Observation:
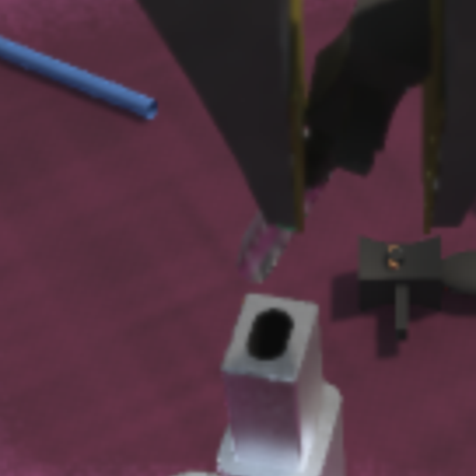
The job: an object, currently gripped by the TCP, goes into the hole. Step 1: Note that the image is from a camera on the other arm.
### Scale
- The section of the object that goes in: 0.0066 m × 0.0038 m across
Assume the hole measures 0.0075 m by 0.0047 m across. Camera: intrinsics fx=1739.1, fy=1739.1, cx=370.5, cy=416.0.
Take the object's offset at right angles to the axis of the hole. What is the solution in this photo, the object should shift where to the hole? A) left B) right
B
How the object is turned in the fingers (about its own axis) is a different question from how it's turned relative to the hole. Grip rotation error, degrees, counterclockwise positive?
-9°
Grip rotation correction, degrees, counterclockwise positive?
+9°
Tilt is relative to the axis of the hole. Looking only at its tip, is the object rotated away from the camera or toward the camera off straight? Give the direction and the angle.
Away from the camera, 11°
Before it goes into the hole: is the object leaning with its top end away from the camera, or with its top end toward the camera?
toward
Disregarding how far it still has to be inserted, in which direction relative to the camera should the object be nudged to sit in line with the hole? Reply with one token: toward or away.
toward
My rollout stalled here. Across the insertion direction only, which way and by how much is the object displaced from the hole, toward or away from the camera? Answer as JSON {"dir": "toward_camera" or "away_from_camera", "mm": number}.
{"dir": "away_from_camera", "mm": 3.3}
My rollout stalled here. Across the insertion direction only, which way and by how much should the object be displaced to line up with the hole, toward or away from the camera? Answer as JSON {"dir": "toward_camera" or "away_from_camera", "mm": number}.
{"dir": "toward_camera", "mm": 3.3}
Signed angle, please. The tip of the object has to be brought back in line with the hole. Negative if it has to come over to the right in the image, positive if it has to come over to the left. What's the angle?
-21°
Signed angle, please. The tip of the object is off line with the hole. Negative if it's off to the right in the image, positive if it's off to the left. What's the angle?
21°
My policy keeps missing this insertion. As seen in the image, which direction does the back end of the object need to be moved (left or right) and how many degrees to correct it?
Left, 21 degrees
